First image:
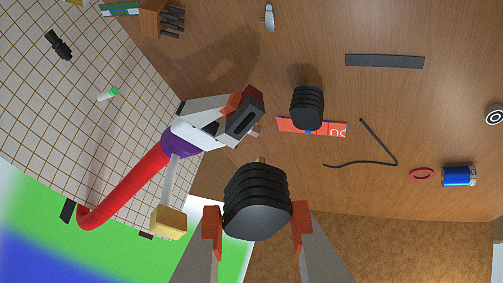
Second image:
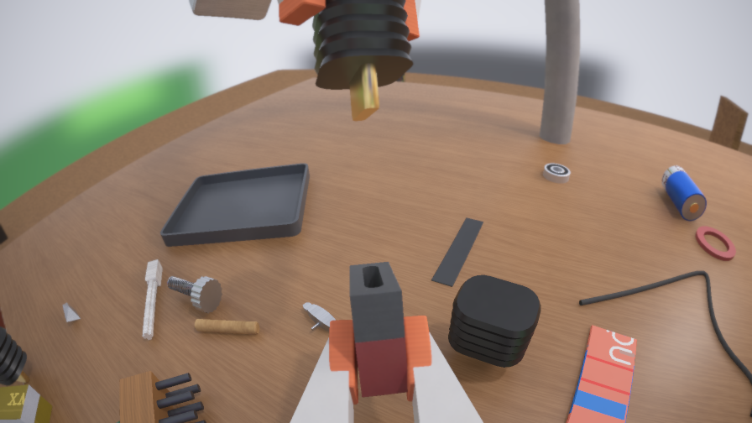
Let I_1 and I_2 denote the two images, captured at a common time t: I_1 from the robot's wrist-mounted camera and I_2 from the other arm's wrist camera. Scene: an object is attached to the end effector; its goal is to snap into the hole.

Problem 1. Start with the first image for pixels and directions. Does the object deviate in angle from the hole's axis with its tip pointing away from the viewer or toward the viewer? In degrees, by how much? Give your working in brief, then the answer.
If it were straight, the object would be seen about 46° from end-on
It's seen about 46° from end-on
Its tail end leans 46 - 46 = 0°
=> 0°
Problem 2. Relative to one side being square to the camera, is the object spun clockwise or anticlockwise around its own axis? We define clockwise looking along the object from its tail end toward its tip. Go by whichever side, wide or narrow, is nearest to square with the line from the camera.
clockwise
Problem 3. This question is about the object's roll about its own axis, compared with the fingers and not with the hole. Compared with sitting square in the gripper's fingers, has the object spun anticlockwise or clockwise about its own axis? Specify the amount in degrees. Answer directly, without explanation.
30° clockwise
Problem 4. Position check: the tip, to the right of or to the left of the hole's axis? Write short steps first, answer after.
Tip at [253, 169], hole at [244, 123]
Gap along the axis ≈ 58.6 mm
Pushed straight in, it lands at [251, 120]
Its miss has a component of 6.8 px to the right
Scale that way ≈ 1.13 px/mm
Offset = 6.8 / 1.13 = 6.0 mm
=> right
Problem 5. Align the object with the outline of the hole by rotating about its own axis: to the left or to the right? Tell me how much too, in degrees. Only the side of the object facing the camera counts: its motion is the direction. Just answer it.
10° right
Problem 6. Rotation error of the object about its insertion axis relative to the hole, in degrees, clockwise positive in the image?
-10
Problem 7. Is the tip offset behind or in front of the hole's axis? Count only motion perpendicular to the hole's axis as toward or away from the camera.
in front
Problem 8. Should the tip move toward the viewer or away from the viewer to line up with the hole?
away
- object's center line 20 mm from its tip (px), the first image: [254, 192]
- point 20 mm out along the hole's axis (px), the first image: [244, 137]
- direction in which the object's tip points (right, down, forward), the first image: [-0.03, -0.64, 0.77]
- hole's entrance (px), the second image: [372, 275]
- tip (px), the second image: [364, 115]
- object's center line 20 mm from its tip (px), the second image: [360, 64]
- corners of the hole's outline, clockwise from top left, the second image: [362, 267], [377, 265], [384, 286], [364, 288]
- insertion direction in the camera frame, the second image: [0.09, 0.99, 0.10]
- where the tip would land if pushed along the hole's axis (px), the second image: [378, 270]
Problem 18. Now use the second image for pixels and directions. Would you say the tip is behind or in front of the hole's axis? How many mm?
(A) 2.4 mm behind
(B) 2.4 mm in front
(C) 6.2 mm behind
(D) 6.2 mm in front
C
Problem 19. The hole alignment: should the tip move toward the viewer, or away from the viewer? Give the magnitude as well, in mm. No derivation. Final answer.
6.2 mm toward
